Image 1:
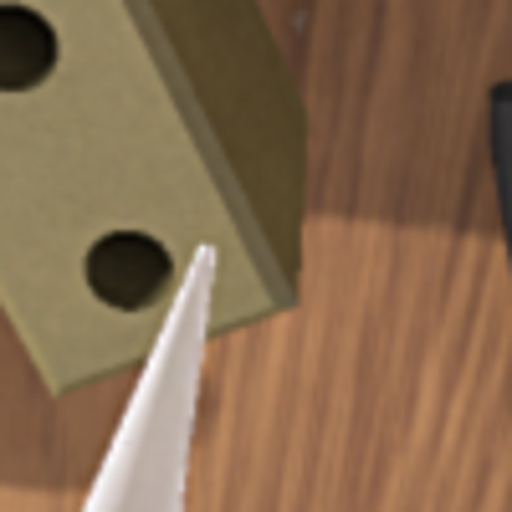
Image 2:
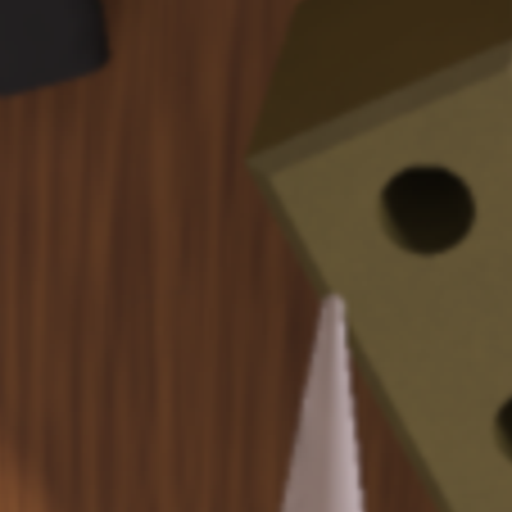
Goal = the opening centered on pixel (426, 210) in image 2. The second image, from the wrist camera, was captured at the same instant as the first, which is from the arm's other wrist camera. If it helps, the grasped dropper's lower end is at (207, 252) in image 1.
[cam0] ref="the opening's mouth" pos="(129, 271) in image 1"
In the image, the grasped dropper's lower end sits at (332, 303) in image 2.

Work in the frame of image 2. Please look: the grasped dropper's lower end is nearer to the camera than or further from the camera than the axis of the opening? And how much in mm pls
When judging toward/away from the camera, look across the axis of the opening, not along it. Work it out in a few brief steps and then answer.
Image 2: leading end at (332, 303), opening at (426, 210)
Image 1: leading end at (207, 252), opening at (129, 271)
Let g be the gap along the axis, d the offset away from image 2's camera, and s the offset to the right in image 2
s ≈ -7.3 mm
In image 2 it looks 8.4 mm out along the axis: 0.38 g + 0.92 d + 0.06 s = 8.4
In image 1 it looks -3.4 mm out along the axis: 0.45 g - 0.89 d + 0.11 s = -3.4
Solving: g = 7.3 mm, d = 6.6 mm
Answer: further, 6.6 mm
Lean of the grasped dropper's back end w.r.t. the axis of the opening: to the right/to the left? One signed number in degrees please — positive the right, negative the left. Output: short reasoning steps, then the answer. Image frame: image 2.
Leading end at (332, 303)
30 mm back along its center line: (323, 480)
If it were straight, that would be at (304, 480)
The difference has a component of 18.9 px to the right
At about 13.93 px/mm, that's 18.9 / 13.93 = 1.4 mm
Its back end leans asin(1.4 / 30) = 3° that way, so its leading end points to the left
Answer: 3
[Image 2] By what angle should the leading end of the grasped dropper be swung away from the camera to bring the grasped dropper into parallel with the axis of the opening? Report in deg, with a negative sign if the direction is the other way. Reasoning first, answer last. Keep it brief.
If it were straight, the grasped dropper would be seen about 25° from end-on
It's seen about 25° from end-on
Its back end leans 25 - 25 = 0°
Answer: 0
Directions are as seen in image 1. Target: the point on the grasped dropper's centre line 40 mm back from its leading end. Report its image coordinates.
(138, 495)
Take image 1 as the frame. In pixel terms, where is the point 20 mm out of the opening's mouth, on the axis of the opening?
(102, 372)
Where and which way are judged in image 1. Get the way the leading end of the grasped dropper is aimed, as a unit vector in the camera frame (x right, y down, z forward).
[0.11, -0.49, 0.86]
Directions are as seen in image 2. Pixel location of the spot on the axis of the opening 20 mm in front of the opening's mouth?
(420, 306)
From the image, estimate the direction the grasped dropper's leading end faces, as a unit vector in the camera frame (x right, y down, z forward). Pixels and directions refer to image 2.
[-0.06, -0.49, 0.87]
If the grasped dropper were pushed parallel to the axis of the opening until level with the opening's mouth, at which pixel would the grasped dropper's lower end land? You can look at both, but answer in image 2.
(337, 269)
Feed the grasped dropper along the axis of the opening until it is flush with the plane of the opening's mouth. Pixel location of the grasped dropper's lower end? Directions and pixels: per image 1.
(212, 219)
